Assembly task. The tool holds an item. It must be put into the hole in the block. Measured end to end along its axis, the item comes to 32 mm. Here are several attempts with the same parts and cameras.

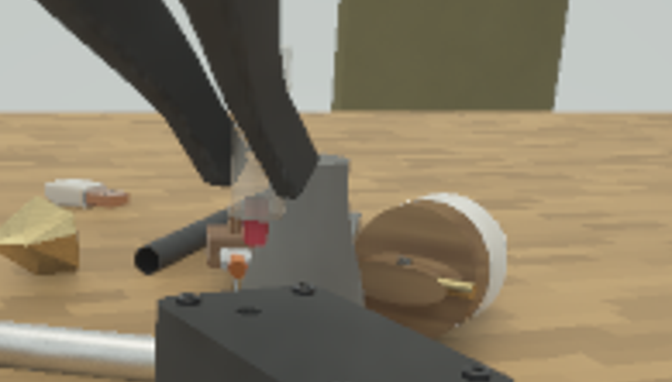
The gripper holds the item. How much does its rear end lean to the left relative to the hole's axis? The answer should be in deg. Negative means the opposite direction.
0

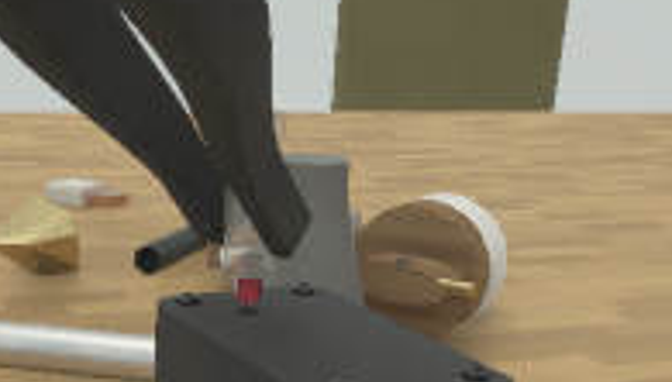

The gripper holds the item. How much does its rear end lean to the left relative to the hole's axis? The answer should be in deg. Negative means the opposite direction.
0

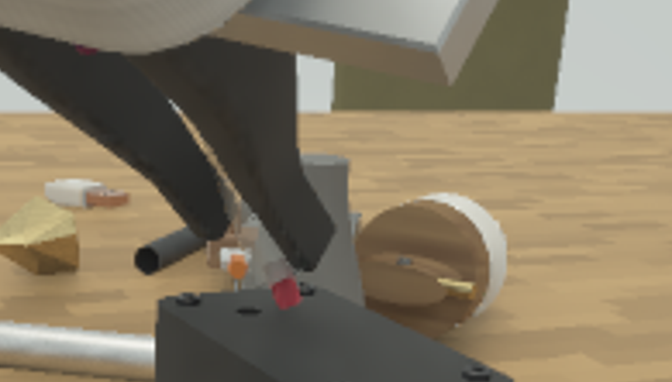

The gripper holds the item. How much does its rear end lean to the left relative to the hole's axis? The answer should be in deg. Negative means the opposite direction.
23
